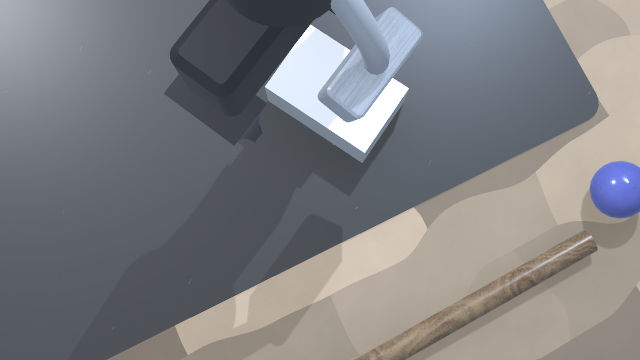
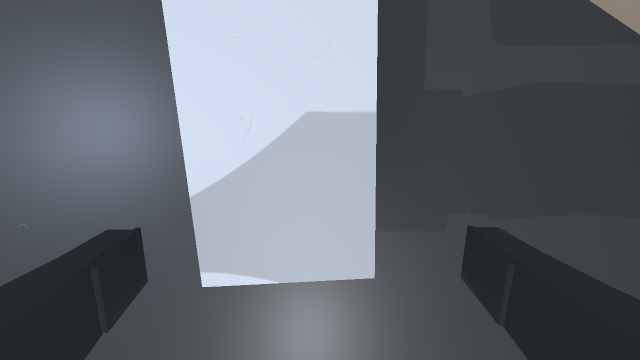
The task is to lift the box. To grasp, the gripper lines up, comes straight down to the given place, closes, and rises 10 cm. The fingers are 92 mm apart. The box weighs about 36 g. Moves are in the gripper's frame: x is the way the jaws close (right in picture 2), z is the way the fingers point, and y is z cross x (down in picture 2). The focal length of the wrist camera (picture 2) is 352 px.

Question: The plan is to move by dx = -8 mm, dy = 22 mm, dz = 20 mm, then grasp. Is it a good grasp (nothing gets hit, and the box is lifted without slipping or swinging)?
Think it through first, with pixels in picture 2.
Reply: Open fingertips: (153, 284) and (409, 281)
Their height above the table: 17 mm
Way in: clear.
Between the pads: nothing. They close 2 mm to the side of it.
Answer: No.

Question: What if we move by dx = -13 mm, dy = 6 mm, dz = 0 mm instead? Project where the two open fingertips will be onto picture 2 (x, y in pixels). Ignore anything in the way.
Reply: (102, 275) and (419, 271)
